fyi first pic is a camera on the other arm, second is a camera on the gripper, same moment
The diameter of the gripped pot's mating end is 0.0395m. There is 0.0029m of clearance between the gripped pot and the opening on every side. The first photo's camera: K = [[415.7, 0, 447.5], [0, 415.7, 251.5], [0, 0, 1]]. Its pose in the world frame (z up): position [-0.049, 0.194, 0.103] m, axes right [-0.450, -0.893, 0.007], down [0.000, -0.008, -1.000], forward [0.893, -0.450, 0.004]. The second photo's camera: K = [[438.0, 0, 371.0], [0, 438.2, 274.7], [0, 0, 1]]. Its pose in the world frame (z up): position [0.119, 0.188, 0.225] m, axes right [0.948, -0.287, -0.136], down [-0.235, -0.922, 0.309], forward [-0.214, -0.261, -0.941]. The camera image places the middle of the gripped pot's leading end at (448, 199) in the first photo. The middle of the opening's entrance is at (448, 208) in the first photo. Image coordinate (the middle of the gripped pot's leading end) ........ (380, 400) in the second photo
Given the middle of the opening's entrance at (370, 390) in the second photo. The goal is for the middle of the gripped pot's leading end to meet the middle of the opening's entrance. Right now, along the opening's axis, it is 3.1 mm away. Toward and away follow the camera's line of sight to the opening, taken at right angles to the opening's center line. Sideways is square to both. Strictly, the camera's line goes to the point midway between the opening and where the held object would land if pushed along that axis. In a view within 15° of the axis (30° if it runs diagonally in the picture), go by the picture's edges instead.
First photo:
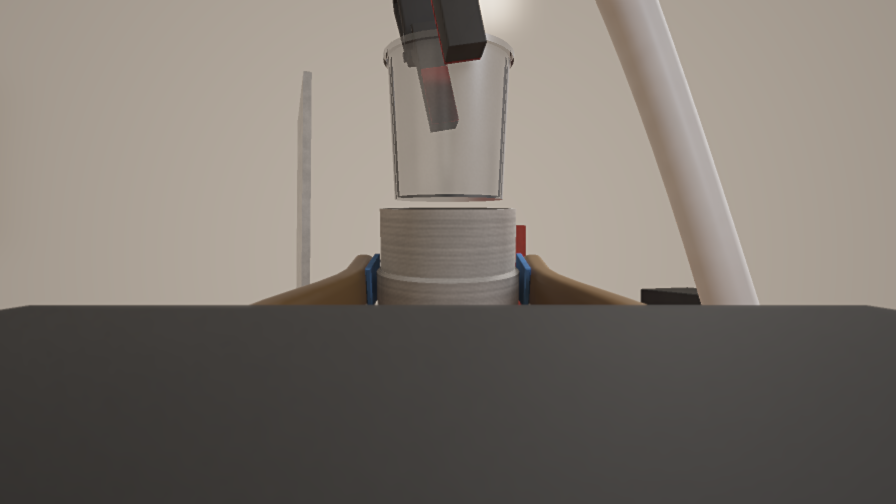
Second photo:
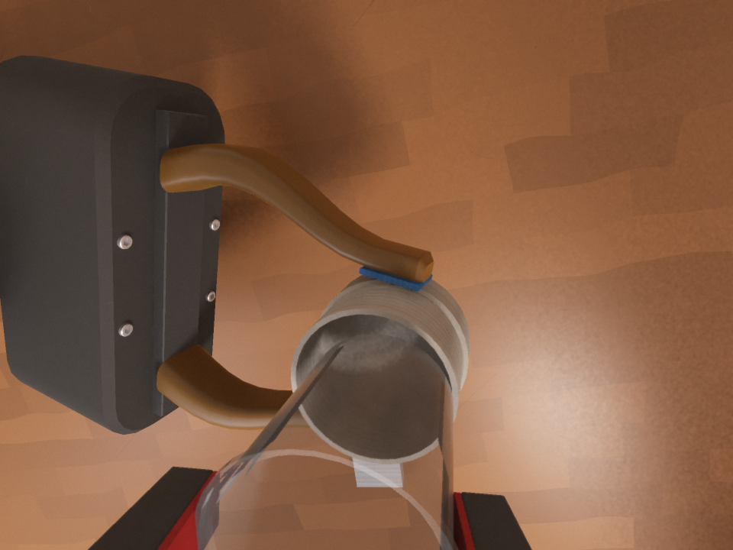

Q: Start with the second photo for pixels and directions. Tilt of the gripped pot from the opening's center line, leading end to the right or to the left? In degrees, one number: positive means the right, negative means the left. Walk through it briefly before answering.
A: Leading end at (380, 400)
30 mm back along its center line: (351, 480)
If it were straight, that would be at (346, 478)
The difference has a component of 5.7 px to the right
At about 4.85 px/mm, that's 5.7 / 4.85 = 1.2 mm
Its tail end leans asin(1.2 / 30) = 2° that way, so its leading end points to the left
Answer: -2
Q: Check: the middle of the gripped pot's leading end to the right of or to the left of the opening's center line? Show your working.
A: Leading end at (380, 400), opening at (370, 390)
Gap along the axis ≈ 3.1 mm
Pushed straight in, it lands at (382, 394)
Its miss has a component of 13.0 px to the right
Scale that way ≈ 3.61 px/mm
Offset = 13.0 / 3.61 = 3.6 mm
Answer: right
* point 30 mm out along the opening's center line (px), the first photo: (448, 122)
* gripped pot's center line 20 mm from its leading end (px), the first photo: (448, 144)
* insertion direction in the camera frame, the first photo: [0.00, 0.99, 0.12]
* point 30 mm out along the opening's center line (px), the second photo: (335, 461)
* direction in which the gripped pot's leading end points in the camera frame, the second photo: [0.22, -0.28, 0.93]
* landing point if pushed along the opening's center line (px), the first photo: (448, 208)
